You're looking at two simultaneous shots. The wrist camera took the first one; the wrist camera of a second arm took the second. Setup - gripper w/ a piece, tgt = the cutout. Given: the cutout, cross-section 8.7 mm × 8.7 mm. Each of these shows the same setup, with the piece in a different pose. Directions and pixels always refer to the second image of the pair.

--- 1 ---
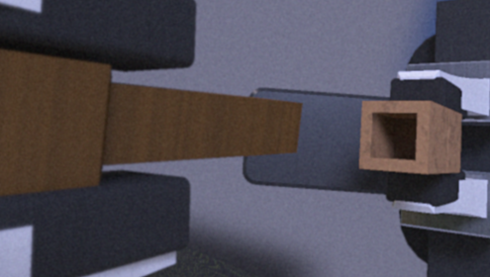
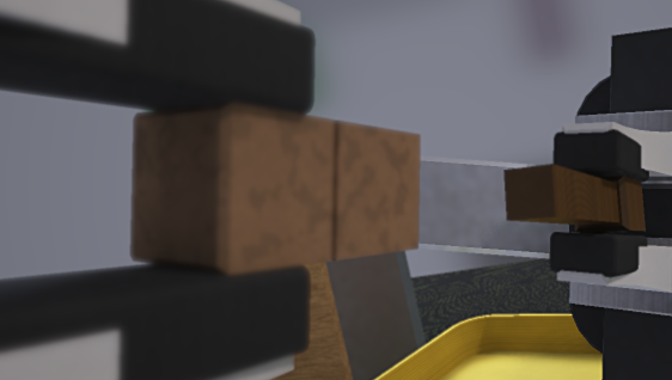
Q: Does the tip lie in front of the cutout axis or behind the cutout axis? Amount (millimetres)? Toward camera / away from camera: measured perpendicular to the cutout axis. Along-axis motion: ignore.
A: In front, 10.2 mm
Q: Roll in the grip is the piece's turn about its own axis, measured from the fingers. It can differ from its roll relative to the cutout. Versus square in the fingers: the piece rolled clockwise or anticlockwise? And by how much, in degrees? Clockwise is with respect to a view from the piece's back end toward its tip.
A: Clockwise, 6°
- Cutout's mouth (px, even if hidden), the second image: (374, 190)

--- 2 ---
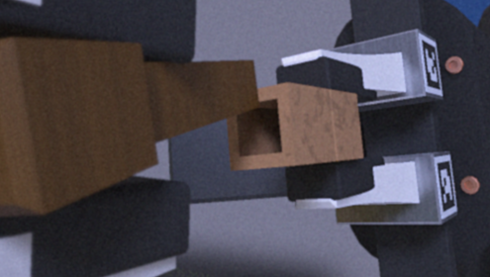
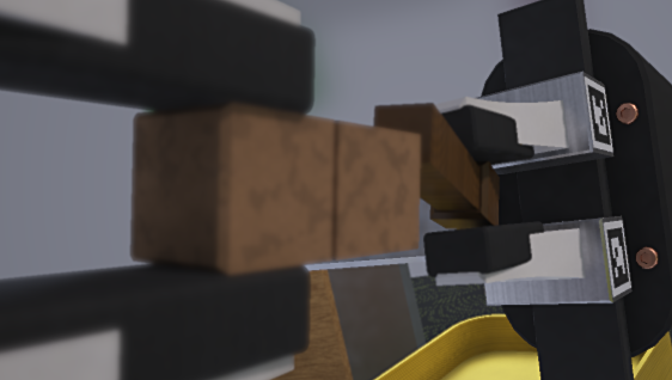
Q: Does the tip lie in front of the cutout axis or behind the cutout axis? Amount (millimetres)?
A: In front, 1.3 mm
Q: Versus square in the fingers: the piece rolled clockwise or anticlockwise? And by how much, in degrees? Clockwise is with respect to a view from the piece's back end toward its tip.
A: Anticlockwise, 7°
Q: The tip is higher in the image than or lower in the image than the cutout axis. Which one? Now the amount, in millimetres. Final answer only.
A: Higher, 7.3 mm
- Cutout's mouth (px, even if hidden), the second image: (374, 190)

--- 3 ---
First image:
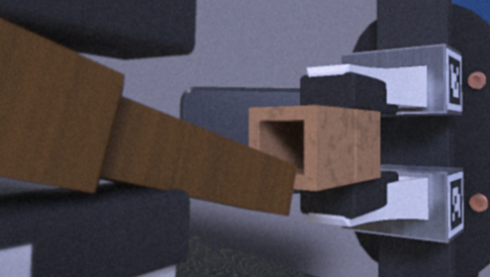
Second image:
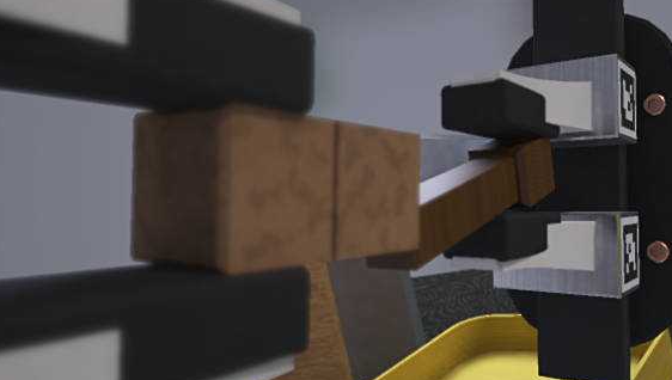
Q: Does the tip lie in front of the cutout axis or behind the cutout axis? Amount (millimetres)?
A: Behind, 0.9 mm
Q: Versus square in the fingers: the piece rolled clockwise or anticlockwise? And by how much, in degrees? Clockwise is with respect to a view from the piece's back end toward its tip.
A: 0°
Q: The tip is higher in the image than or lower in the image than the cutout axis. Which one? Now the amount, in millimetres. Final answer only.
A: Lower, 6.2 mm
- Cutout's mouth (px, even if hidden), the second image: (374, 190)

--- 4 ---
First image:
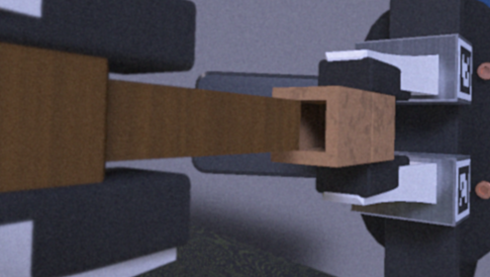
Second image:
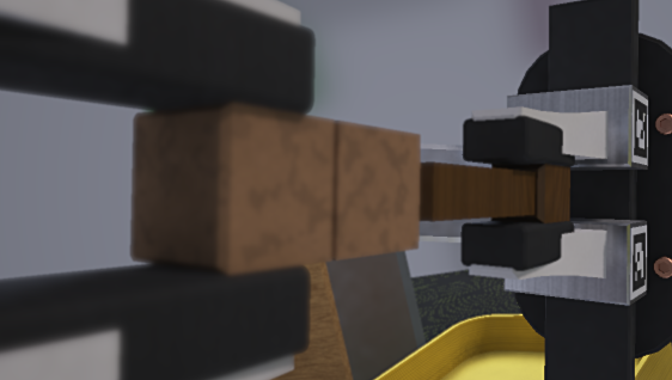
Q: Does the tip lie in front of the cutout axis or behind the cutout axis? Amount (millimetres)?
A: 0.0 mm
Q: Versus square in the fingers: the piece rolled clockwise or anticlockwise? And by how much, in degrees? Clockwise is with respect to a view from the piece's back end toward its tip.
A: 0°
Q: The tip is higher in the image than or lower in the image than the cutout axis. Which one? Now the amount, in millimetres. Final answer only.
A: 0.0 mm
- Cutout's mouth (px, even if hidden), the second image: (374, 190)

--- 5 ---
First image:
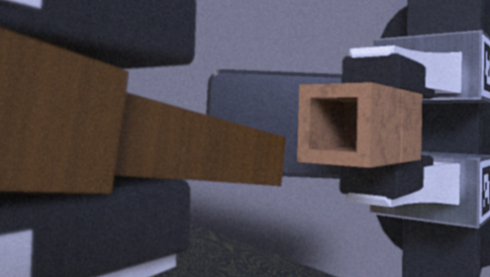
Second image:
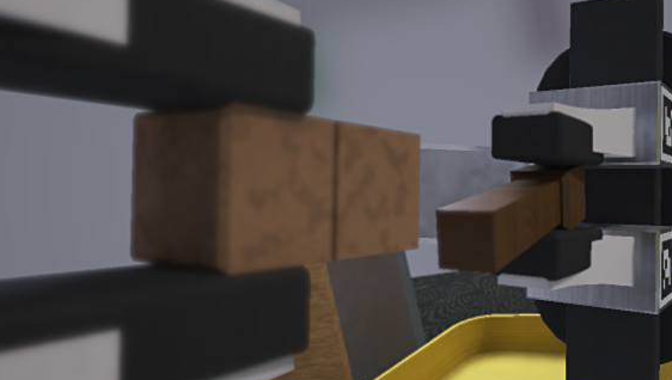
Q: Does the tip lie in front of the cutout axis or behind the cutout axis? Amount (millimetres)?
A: In front, 7.9 mm
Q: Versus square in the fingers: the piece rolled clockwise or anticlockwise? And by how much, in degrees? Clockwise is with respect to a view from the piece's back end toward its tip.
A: 0°
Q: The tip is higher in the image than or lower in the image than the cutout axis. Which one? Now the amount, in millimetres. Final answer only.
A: Lower, 6.7 mm
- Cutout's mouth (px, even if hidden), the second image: (374, 190)

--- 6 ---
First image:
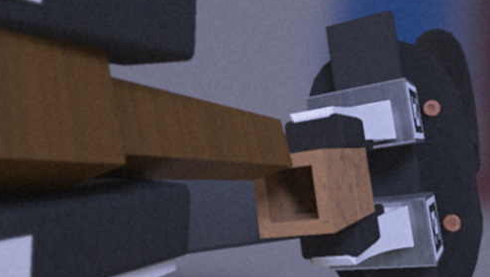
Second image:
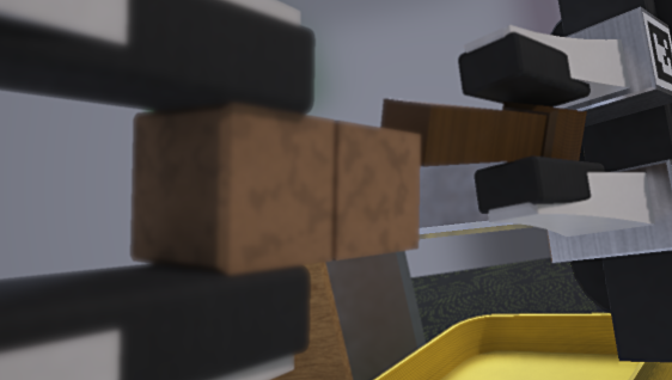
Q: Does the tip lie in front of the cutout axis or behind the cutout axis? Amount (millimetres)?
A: In front, 0.7 mm
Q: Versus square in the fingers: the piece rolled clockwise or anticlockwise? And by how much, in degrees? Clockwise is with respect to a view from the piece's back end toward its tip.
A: Anticlockwise, 21°
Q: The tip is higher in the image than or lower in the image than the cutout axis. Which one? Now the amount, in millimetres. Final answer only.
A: Higher, 7.6 mm
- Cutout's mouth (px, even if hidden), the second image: (374, 190)
